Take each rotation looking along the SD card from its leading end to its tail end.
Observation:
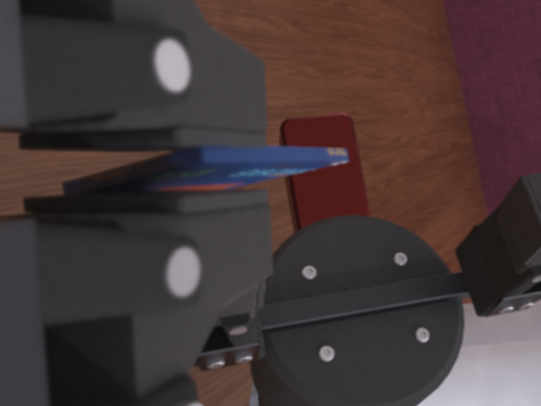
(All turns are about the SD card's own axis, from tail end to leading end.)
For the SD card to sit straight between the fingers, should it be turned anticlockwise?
yes
